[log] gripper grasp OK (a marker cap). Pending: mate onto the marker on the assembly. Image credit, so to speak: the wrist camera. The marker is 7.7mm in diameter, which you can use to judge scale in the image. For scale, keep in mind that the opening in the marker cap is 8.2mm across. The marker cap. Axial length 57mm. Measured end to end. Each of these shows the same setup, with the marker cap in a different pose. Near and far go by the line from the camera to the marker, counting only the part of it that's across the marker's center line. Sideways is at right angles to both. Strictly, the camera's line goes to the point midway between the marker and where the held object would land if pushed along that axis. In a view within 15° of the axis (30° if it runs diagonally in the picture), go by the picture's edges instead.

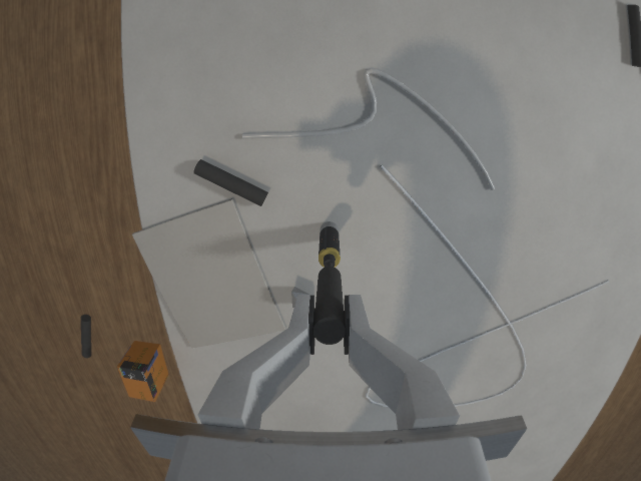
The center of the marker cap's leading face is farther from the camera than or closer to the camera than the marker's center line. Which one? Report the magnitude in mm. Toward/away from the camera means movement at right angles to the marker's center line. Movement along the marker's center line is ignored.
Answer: closer, 11 mm

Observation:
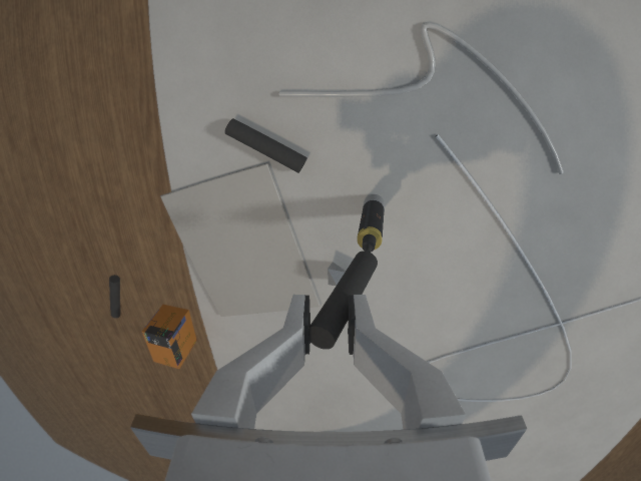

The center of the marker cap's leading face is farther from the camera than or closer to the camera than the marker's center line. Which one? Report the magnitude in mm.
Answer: closer, 2 mm

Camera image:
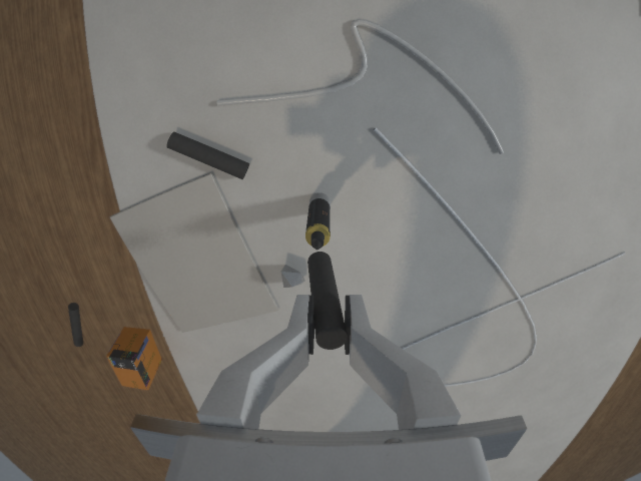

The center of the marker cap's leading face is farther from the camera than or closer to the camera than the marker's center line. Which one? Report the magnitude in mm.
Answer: farther, 1 mm

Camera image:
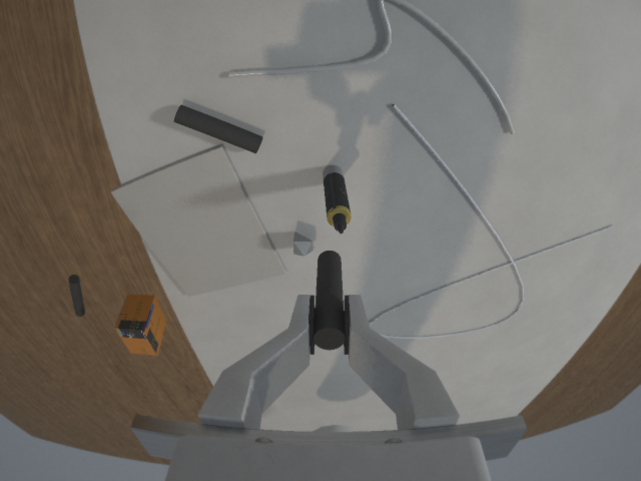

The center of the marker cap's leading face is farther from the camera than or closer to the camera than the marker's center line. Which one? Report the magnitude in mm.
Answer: farther, 1 mm

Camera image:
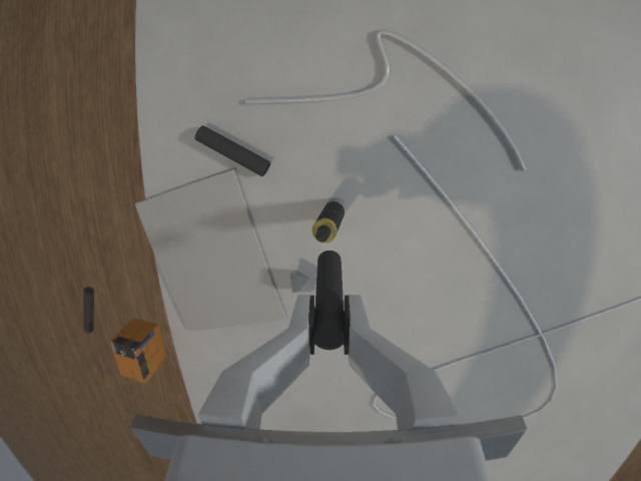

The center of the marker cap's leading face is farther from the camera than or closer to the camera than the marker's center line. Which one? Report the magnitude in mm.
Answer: farther, 4 mm

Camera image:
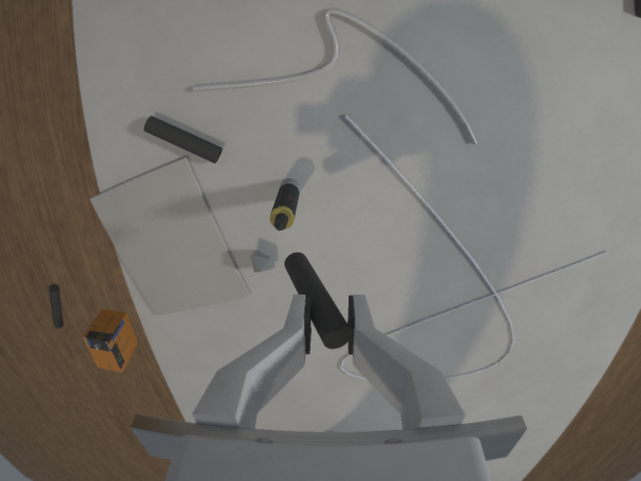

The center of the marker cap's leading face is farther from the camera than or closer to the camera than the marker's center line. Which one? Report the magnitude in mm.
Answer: farther, 6 mm

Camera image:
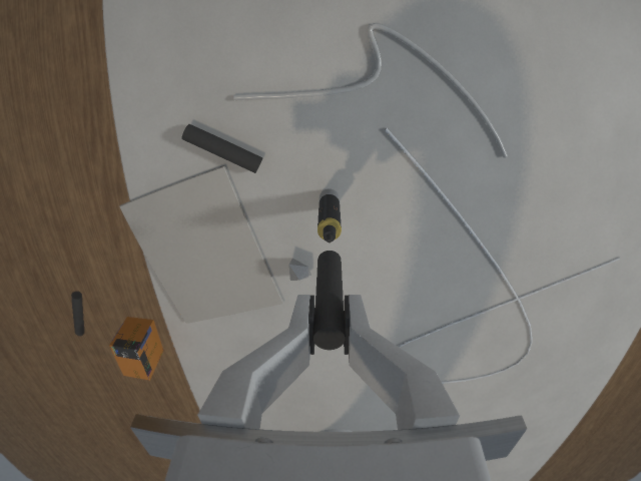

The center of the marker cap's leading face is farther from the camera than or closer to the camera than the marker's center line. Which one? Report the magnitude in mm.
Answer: 0 mm

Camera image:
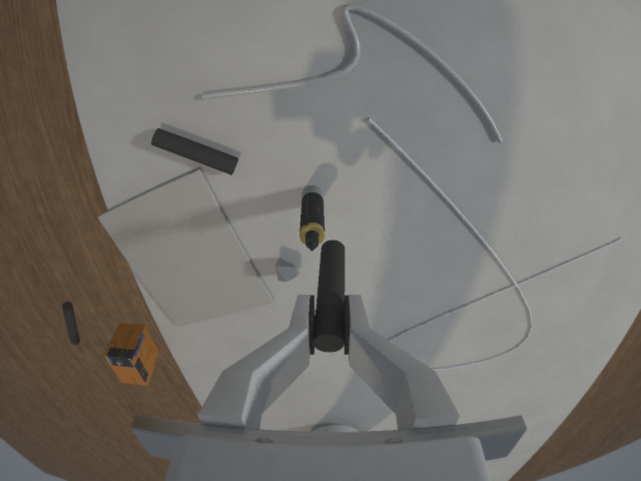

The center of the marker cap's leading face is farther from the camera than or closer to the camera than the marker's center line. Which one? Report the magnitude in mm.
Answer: closer, 5 mm
